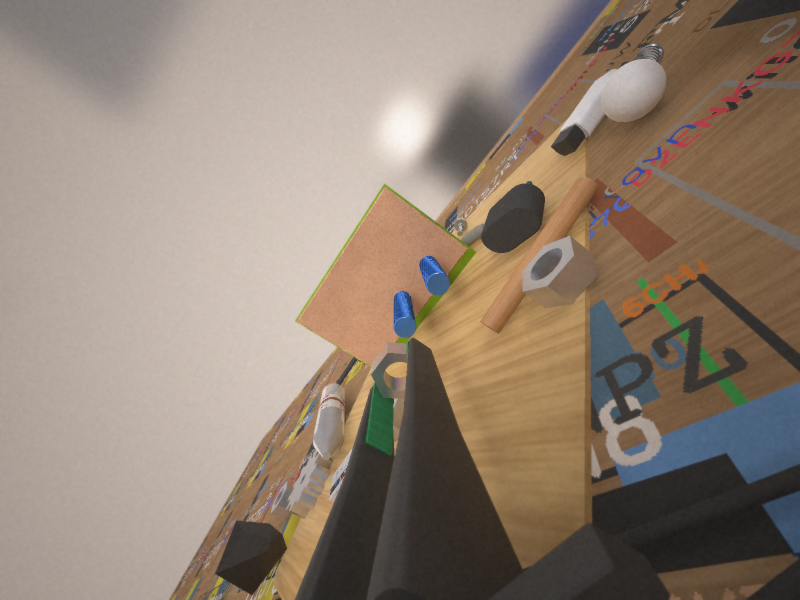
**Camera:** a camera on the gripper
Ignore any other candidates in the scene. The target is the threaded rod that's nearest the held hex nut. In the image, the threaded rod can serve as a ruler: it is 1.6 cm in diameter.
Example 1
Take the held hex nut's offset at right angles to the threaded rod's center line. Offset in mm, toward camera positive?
-3.2 mm
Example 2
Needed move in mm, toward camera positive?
3.2 mm
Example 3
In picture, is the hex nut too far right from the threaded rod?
No
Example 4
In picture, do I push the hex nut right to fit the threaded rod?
Yes
